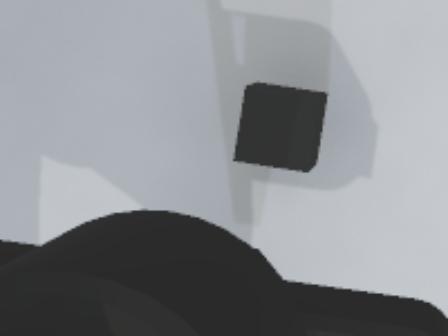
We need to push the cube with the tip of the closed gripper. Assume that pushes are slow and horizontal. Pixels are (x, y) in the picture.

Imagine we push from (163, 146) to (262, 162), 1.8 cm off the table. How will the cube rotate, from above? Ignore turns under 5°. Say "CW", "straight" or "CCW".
CCW
